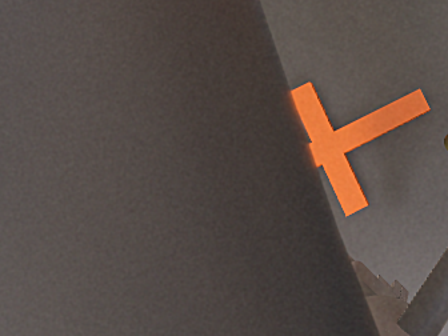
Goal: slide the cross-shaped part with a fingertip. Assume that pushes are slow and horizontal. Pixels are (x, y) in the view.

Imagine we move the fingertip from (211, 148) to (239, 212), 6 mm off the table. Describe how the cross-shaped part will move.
It slides, and turns counterclockwise by about 15° (seen from above).
